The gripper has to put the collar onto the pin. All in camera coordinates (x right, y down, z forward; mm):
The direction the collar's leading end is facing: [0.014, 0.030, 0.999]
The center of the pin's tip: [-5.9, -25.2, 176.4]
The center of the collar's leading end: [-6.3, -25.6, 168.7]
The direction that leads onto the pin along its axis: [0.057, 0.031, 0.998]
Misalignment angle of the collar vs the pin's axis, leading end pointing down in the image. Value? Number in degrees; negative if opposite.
0
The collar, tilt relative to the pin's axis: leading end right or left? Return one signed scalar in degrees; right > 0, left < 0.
-2
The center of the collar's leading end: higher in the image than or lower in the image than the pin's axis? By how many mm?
0 mm
